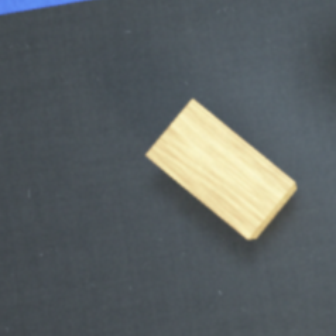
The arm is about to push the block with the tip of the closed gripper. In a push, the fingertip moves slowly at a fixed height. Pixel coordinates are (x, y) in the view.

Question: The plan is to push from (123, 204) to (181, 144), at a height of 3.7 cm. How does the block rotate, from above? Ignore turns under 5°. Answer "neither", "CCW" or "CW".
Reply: CW
